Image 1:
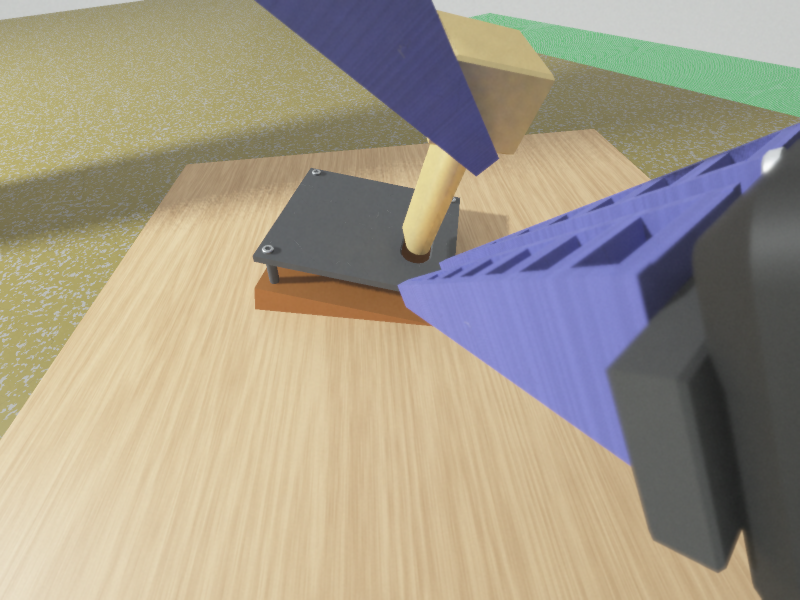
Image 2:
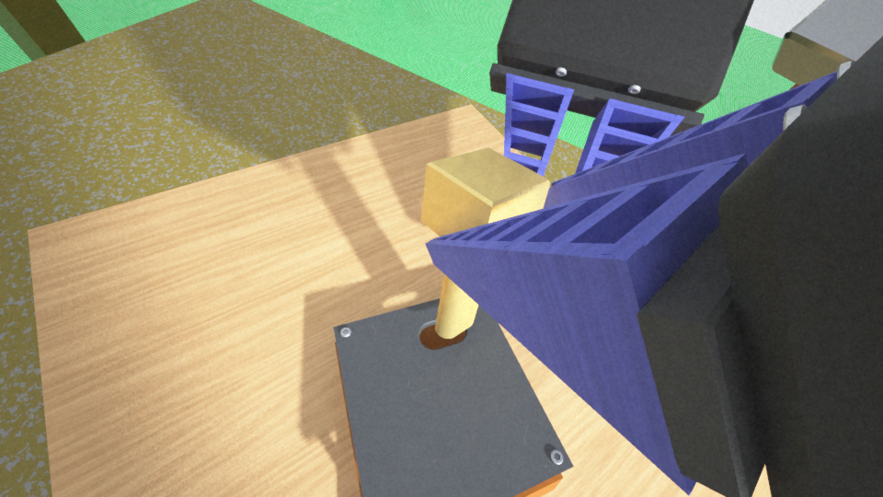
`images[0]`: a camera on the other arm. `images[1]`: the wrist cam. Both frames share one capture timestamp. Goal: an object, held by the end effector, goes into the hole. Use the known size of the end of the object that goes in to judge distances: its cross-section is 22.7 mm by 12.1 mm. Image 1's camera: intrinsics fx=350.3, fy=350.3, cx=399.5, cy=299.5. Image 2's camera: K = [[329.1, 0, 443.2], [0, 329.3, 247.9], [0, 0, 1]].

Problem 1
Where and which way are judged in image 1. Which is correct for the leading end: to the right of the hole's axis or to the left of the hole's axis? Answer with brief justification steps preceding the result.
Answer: Leading end at [416, 237], hole at [417, 245]
Gap along the axis ≈ 9.2 mm
Pushed straight in, it lands at [413, 251]
Its miss has a component of 2.8 px to the left
Scale that way ≈ 1.91 px/mm
Offset = 2.8 / 1.91 = 1.5 mm
Answer: left

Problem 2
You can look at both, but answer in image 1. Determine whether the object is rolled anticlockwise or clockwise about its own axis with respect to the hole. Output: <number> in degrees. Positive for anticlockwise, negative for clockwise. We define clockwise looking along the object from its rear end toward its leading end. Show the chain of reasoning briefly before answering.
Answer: Across its leading end, its midline runs from [404, 236] to [427, 238]
Matched to the hole, that would run from [404, 233] to [427, 241]
So it's rolled about 19° anticlockwise
Answer: 19

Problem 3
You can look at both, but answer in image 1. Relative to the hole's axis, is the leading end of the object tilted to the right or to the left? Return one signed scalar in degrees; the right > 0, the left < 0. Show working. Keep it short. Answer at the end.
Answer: Leading end at [416, 237]
50 mm back along its center line: [451, 147]
If it were straight, that would be at [436, 138]
The difference has a component of 16.3 px to the right
At about 2.58 px/mm, that's 16.3 / 2.58 = 6.3 mm
Its rear end leans asin(6.3 / 50) = 7° that way, so its leading end points to the left
Answer: -7

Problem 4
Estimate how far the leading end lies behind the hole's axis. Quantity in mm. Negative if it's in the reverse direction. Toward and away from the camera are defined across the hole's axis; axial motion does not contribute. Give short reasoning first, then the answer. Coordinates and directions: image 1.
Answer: Image 1: leading end at [416, 237], hole at [417, 245]
Image 2: leading end at [454, 323], hole at [443, 332]
Let g be the gap along the axis, d the offset away from image 1's camera, and s the offset to the right in image 1
s ≈ -1.5 mm
In image 1 it looks 3.8 mm out along the axis: 0.77 g + 0.64 d = 3.8
In image 2 it looks 5.1 mm across the axis (right is positive): -0.87 d - 0.5 s = 5.1
Solving: g = 9.1 mm, d = -5.0 mm
Answer: -5.0

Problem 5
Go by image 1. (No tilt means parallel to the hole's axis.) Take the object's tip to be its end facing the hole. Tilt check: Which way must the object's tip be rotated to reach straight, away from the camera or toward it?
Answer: The tip must be rotated 5° toward the camera.
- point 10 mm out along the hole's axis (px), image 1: [420, 230]
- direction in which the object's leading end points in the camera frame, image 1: [-0.23, 0.55, 0.81]
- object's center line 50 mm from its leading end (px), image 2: [472, 249]
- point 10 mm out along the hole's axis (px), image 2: [444, 323]
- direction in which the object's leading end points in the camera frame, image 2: [-0.12, 0.77, 0.63]
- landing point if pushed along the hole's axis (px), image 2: [452, 332]
